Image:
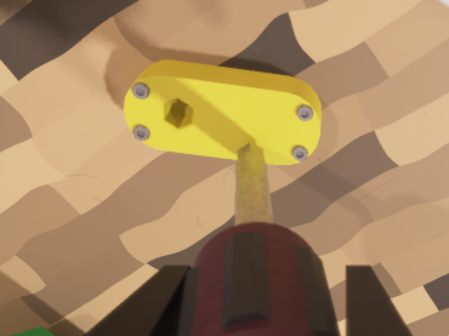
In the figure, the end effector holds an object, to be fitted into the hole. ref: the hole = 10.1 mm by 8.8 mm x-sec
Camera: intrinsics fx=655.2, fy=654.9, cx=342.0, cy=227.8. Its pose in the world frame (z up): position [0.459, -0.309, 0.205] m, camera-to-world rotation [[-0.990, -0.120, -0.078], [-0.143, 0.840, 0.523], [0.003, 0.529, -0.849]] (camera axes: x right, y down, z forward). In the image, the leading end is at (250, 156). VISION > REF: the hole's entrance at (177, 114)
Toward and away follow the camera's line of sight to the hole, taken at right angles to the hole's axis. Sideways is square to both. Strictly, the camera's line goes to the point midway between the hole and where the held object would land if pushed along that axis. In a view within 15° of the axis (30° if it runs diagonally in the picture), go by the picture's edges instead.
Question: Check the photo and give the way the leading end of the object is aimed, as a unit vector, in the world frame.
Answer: [0.12, 0.15, -0.98]
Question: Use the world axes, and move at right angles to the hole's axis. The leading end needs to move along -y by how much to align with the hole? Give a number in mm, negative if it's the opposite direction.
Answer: 9
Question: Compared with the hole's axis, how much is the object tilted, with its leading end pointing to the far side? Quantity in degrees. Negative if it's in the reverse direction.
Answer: 10
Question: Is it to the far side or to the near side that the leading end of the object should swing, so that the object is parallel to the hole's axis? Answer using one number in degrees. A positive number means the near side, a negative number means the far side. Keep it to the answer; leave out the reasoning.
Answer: 10
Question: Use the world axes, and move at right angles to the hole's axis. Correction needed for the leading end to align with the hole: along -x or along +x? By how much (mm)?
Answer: +x, 24 mm
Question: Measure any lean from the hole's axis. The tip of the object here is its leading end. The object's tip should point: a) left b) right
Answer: b
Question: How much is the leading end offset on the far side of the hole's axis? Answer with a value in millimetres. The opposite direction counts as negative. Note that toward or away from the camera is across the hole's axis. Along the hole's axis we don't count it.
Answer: 1
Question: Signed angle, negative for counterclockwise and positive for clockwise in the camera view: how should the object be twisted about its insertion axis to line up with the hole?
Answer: 8°
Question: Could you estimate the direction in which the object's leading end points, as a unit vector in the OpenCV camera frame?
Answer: [-0.14, -0.41, 0.90]
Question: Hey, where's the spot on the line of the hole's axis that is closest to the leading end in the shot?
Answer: (174, 120)
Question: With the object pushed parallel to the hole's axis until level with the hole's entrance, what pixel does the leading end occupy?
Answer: (252, 150)
